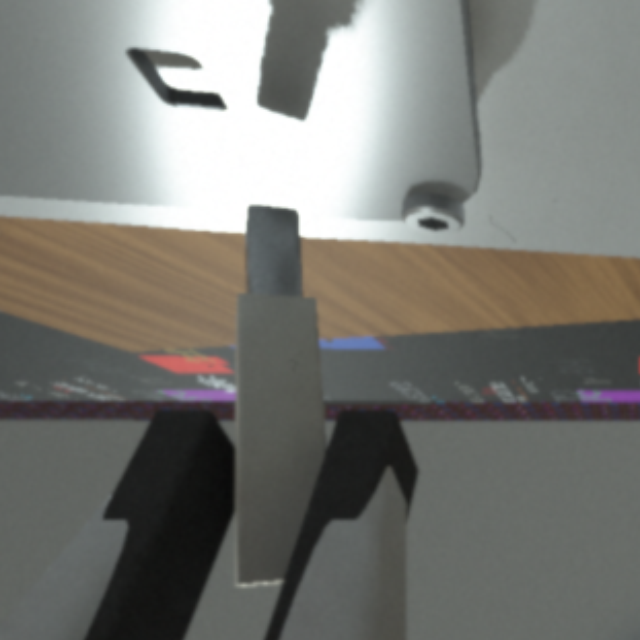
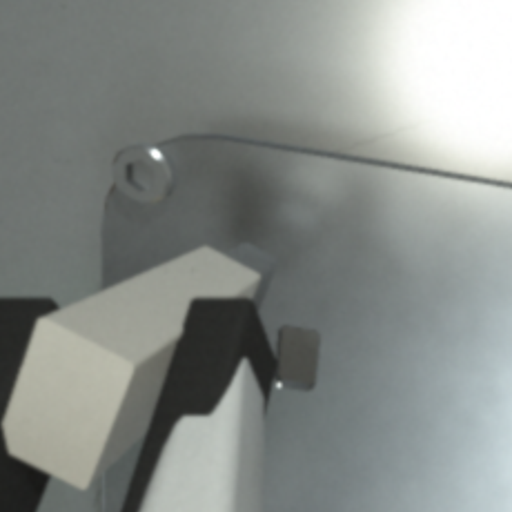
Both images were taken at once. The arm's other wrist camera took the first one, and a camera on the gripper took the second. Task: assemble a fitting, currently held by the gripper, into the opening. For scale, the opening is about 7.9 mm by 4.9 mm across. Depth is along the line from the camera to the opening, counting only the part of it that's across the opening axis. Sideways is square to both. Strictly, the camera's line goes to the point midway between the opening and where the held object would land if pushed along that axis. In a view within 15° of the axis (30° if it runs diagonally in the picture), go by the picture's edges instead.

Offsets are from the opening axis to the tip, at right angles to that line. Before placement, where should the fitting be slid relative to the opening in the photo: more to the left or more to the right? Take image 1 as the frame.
It should be slid more to the left.

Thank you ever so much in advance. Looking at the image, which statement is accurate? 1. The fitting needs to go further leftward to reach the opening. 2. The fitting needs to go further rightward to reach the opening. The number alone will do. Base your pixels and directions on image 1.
1

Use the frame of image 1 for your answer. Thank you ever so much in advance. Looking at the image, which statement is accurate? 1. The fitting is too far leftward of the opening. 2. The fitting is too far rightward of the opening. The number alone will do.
2

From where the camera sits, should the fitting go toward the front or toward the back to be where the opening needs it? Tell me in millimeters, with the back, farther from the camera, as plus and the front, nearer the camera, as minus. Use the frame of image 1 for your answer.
-9.6 mm

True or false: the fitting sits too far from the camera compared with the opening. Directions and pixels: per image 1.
True

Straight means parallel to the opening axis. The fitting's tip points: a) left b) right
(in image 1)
a

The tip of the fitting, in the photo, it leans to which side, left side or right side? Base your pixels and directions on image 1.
left

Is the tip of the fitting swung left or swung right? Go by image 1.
It's swung left.

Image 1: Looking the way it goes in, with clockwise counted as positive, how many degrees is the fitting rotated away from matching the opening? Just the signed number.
+19

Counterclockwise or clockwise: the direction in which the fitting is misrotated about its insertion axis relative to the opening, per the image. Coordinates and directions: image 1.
clockwise

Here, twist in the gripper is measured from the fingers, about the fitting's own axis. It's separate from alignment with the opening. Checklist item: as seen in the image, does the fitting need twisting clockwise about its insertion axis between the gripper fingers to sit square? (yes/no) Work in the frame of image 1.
No

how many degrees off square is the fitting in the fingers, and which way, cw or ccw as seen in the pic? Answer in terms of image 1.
28° cw

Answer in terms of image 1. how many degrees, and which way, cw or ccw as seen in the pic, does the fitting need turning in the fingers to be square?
28° ccw
